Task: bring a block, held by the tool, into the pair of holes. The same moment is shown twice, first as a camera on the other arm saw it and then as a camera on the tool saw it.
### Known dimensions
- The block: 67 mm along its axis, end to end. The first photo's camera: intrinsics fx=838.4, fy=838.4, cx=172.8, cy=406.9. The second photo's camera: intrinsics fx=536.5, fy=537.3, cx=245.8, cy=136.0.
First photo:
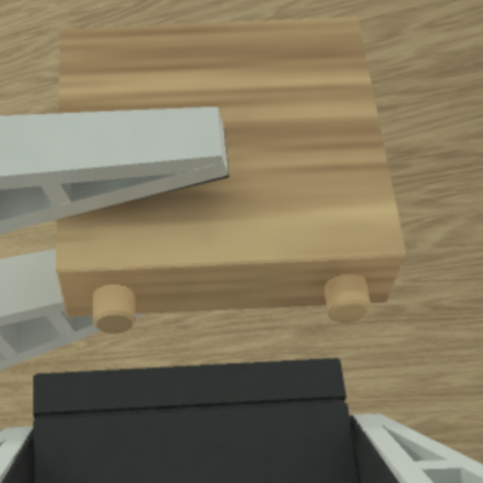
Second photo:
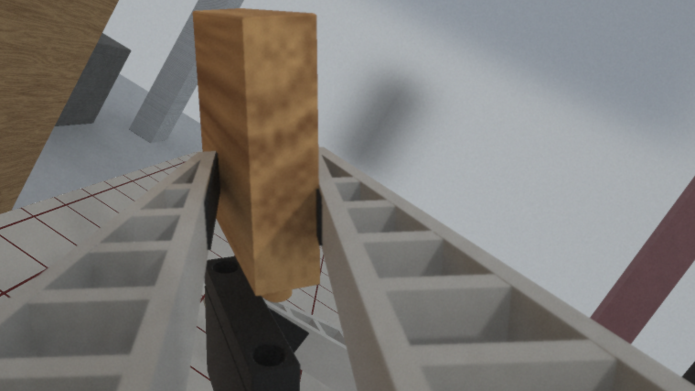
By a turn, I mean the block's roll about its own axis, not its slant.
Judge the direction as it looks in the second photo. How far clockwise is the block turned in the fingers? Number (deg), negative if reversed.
-15

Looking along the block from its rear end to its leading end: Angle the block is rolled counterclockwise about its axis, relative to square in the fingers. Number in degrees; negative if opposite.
15
